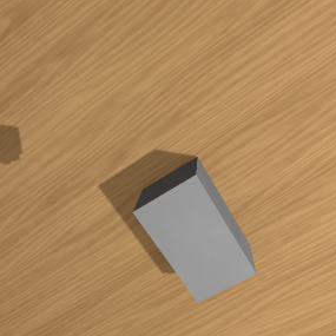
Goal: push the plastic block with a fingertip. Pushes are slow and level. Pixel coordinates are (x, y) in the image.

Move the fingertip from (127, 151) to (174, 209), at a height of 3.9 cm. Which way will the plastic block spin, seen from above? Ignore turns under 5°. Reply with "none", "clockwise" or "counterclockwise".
none
